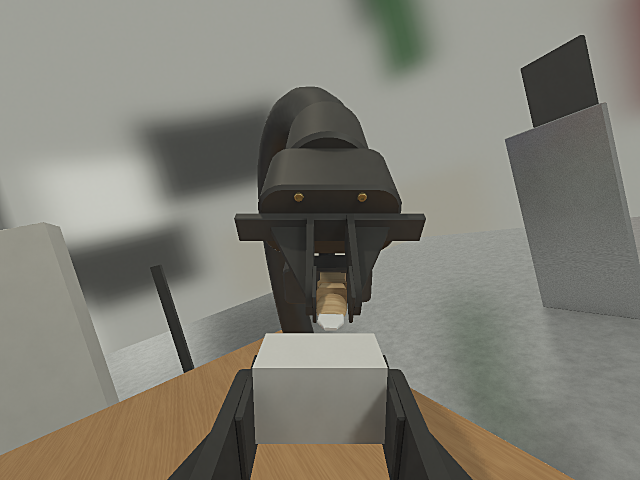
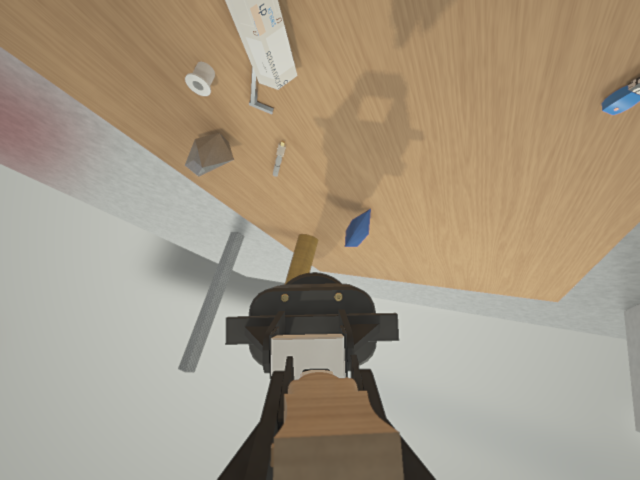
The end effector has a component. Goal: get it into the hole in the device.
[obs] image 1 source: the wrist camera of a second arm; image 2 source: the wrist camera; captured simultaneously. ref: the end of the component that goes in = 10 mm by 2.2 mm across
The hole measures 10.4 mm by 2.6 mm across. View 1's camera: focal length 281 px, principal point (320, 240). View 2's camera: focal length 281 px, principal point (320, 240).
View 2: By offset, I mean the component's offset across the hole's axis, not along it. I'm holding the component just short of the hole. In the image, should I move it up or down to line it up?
down

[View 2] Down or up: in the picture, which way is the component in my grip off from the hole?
up

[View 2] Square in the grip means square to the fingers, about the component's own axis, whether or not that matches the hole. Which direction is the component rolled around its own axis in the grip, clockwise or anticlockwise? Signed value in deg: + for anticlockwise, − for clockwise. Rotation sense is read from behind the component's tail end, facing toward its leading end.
0
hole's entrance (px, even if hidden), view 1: (331, 350)
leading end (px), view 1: (330, 329)
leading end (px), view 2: (316, 371)
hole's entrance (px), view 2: (316, 373)
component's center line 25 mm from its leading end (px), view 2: (321, 393)
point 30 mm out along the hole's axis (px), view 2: (314, 395)
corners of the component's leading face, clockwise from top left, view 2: (309, 370), (323, 369), (323, 373), (309, 373)
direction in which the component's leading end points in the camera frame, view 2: [-0.06, 0.25, 0.97]
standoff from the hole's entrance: 22.8 mm
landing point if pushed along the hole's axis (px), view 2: (317, 360)
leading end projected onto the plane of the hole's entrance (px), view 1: (333, 367)

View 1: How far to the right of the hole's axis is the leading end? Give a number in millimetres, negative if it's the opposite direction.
0.1
